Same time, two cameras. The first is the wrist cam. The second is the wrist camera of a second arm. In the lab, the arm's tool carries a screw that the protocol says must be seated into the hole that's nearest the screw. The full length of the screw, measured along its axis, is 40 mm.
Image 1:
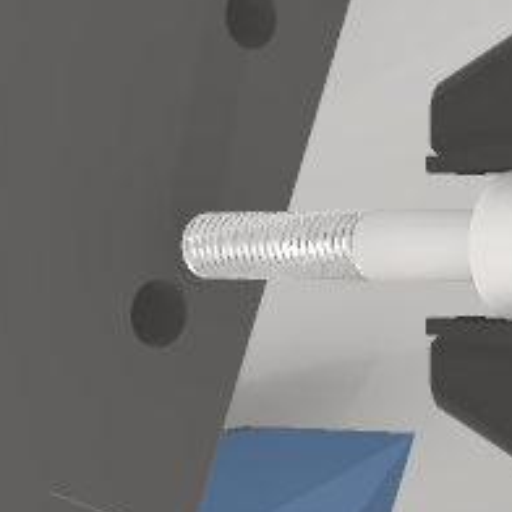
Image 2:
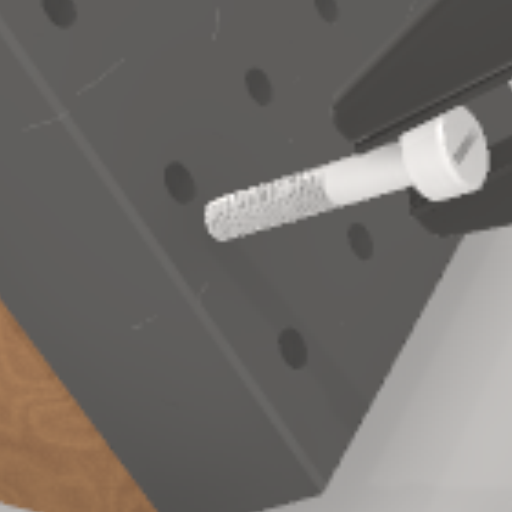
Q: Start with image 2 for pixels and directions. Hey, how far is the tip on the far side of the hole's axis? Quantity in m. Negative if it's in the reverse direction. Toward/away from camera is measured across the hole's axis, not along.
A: 0.0013
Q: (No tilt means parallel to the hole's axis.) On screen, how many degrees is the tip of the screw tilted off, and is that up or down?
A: 5°, up
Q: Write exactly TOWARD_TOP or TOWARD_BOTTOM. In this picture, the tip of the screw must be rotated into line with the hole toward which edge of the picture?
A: TOWARD_BOTTOM
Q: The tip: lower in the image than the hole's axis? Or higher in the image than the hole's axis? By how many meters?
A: lower, 0.0068 m
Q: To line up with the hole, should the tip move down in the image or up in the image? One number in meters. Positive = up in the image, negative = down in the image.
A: 0.0068
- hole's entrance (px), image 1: [159, 312]
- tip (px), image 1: [204, 245]
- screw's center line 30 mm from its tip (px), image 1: [468, 245]
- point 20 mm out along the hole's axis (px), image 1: [311, 334]
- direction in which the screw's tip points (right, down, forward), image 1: [-0.76, 0.00, 0.65]
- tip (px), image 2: [217, 220]
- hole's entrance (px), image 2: [180, 183]
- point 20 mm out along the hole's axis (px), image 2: [291, 132]
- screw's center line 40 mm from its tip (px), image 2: [465, 145]
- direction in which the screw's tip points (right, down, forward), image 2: [-0.75, 0.21, 0.63]
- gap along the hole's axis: 0.0023 m
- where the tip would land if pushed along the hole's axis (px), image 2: [205, 226]
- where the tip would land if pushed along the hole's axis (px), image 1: [188, 244]
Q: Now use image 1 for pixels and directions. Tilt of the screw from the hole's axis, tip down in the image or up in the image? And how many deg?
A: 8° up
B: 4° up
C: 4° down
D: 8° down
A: C
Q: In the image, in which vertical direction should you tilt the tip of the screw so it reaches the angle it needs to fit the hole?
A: Up
